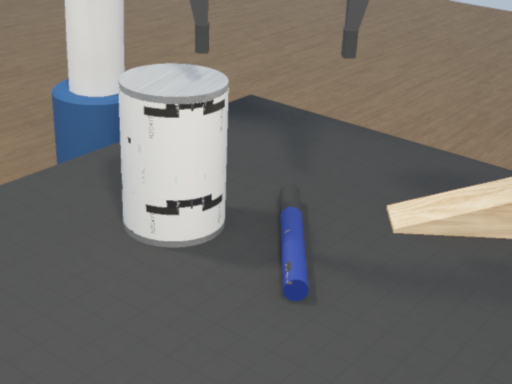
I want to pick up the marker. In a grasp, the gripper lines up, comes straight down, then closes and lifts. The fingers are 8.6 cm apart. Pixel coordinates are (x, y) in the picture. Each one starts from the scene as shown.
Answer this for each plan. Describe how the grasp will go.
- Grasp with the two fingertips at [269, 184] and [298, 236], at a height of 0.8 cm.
A finger hits the marker on the way in.
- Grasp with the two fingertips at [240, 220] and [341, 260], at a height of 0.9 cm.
A finger hits the can on the way in.
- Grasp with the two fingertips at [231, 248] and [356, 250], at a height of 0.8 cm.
It's held firmly, and lifts cleanly.
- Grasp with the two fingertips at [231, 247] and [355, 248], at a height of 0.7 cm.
It's held firmly, and lifts cleanly.
